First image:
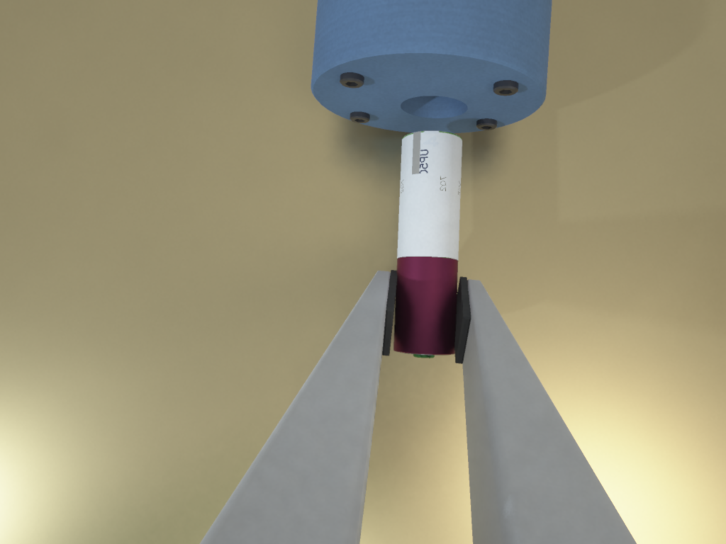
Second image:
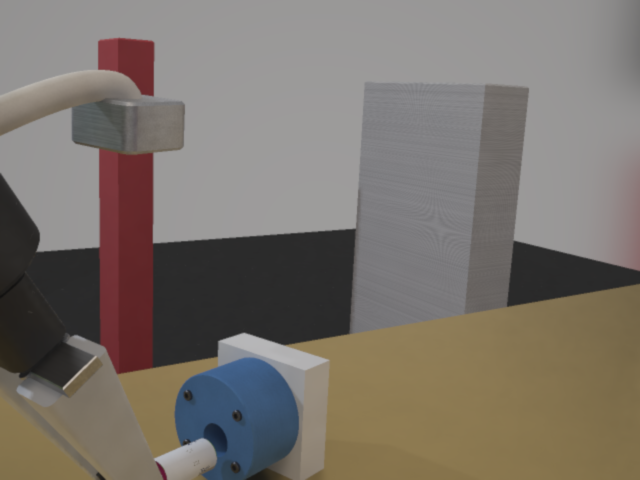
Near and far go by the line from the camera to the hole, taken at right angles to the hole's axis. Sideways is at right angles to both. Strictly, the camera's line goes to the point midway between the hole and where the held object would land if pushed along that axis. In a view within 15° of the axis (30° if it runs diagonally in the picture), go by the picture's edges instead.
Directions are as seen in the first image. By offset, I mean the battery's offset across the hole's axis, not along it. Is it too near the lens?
No
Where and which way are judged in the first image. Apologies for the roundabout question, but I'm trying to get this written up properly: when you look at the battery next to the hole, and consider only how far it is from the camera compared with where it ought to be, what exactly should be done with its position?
Move it closer to the camera
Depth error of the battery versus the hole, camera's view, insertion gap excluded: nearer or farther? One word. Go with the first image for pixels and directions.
farther
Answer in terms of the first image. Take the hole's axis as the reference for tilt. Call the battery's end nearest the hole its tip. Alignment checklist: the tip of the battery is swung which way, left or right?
left
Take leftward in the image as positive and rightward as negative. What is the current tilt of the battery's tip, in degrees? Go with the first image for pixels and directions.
1.8°
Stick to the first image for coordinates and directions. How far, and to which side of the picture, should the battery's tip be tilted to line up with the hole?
1.8° to the right
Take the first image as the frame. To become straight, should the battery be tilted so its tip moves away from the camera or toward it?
It should be tilted so its tip moves toward the camera.
